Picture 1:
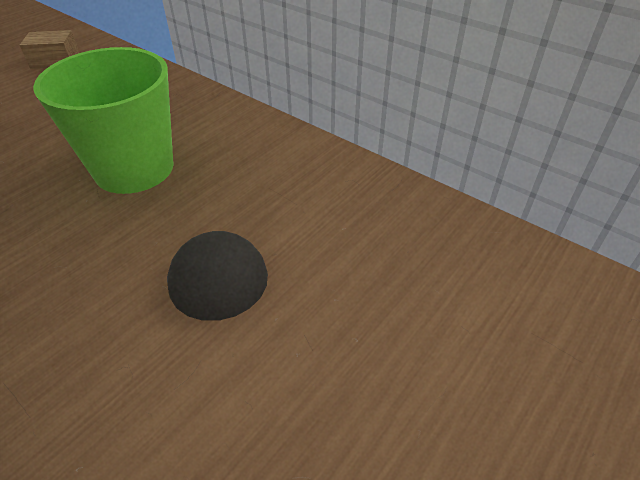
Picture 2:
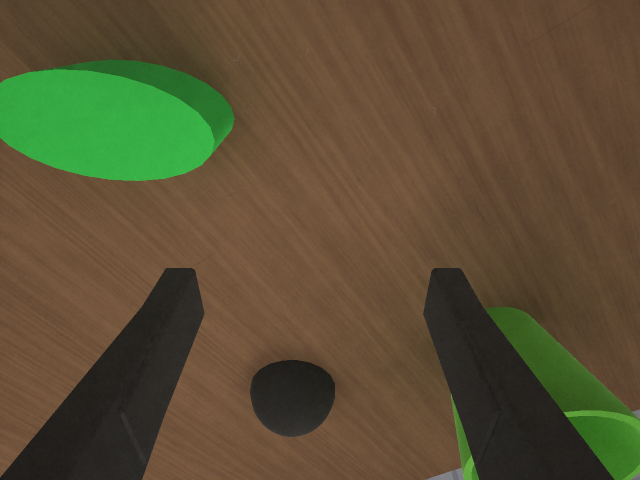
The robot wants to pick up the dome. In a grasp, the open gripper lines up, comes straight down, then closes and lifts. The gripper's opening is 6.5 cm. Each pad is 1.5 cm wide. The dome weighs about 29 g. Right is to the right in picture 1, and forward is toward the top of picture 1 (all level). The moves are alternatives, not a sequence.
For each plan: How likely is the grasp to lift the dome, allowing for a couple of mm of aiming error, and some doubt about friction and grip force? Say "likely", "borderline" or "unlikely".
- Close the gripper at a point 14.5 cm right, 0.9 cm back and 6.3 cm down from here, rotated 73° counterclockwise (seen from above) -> unlikely
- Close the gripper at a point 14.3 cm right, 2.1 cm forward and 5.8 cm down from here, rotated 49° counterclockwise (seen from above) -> unlikely
